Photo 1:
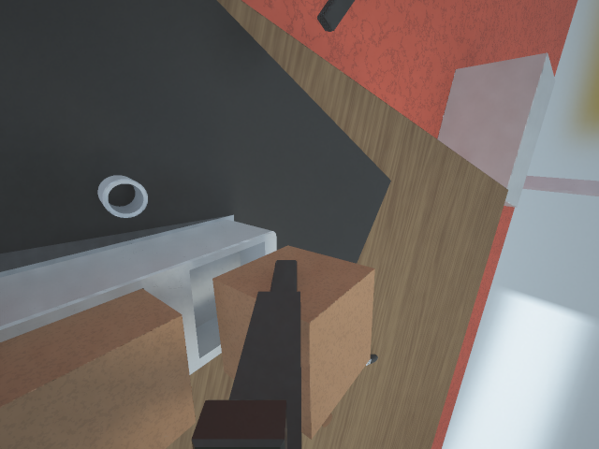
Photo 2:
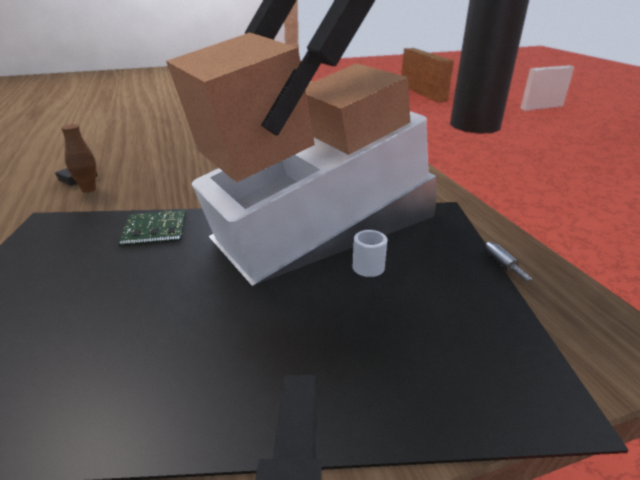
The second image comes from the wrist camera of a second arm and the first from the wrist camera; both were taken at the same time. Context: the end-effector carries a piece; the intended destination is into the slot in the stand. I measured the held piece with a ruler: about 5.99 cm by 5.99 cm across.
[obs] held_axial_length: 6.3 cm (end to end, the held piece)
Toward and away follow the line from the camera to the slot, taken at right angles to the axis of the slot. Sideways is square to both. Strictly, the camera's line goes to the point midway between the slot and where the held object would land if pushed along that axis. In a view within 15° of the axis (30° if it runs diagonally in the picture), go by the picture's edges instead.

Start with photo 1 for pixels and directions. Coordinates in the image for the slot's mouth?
(234, 295)
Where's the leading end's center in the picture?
(258, 303)
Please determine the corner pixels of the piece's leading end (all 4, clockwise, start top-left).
(212, 278), (287, 245), (290, 321), (223, 371)
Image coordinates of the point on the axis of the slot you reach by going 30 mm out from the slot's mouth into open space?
(267, 311)
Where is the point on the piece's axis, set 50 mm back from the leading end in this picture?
(324, 334)
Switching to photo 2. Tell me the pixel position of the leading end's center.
(254, 148)
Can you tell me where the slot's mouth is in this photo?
(263, 173)
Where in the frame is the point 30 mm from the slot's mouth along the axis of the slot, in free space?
(251, 136)
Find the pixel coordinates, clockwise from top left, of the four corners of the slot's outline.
(209, 177), (277, 144), (320, 169), (245, 209)
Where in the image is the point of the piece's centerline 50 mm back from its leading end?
(235, 76)
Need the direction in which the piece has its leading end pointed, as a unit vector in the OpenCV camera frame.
[0.14, 0.76, 0.64]
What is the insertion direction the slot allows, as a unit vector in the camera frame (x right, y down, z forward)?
[0.19, 0.76, 0.62]
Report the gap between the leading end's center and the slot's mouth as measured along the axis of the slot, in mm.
21.6 mm
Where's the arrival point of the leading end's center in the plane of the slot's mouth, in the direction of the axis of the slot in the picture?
(263, 175)
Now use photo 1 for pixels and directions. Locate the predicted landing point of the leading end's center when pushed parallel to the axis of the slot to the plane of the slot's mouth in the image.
(235, 292)
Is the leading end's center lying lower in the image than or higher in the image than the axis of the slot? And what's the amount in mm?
higher, 2.0 mm
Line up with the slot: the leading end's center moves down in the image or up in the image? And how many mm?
down, 2.0 mm
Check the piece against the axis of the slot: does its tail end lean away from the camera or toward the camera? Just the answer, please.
toward
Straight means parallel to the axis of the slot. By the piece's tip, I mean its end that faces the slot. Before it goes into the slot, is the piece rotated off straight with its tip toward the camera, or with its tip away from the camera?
It's rotated with its tip away from the camera.
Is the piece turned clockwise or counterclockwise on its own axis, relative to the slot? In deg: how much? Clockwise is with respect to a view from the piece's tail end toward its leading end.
counterclockwise, 1 degree
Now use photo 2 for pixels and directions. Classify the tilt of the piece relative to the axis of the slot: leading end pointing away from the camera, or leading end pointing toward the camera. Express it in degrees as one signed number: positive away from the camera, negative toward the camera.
+1
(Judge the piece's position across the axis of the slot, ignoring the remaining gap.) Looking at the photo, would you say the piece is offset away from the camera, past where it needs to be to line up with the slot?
No
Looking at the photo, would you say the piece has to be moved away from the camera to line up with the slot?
Yes
